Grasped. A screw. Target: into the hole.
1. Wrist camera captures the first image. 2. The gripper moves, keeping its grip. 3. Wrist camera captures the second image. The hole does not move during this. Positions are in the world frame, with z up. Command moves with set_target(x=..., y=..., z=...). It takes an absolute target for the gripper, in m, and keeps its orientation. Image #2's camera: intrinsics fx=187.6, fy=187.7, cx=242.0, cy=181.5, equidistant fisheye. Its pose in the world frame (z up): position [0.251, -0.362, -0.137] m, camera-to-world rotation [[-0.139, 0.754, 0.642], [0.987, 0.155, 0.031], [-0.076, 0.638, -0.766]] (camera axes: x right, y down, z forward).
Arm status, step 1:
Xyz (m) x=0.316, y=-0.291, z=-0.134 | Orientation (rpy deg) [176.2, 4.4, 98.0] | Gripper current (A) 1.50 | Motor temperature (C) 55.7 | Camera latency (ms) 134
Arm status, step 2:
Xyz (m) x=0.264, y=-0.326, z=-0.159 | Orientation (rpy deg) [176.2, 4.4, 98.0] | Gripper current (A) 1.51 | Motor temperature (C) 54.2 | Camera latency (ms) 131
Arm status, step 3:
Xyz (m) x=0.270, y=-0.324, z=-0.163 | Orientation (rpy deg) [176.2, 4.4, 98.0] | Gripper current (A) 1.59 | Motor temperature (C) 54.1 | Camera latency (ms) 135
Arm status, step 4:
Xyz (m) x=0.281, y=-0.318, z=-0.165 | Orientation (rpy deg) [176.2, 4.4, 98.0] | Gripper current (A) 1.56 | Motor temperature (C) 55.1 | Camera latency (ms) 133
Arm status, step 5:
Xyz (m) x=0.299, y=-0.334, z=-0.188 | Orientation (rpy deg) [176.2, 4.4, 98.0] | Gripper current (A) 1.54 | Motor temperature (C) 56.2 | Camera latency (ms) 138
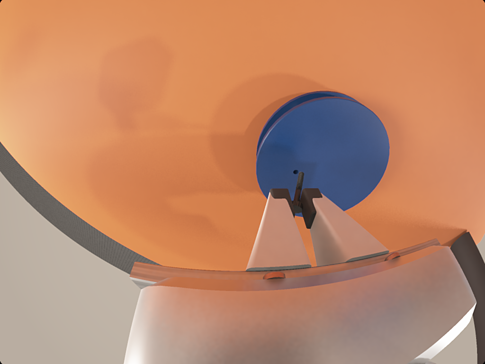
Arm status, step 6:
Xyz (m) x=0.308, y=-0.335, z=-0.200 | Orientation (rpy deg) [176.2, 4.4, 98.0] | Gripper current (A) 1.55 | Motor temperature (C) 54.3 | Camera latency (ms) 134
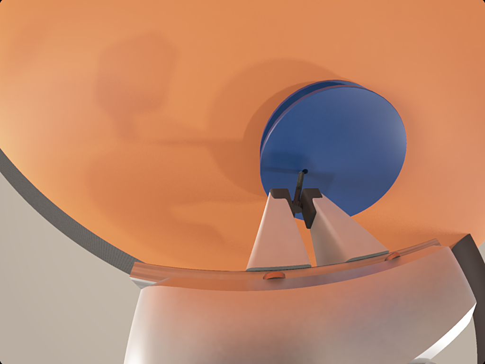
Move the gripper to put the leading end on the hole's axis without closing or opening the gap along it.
set_target(x=0.307, y=-0.333, z=-0.200)
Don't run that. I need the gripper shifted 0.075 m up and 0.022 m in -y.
set_target(x=0.308, y=-0.357, z=-0.125)
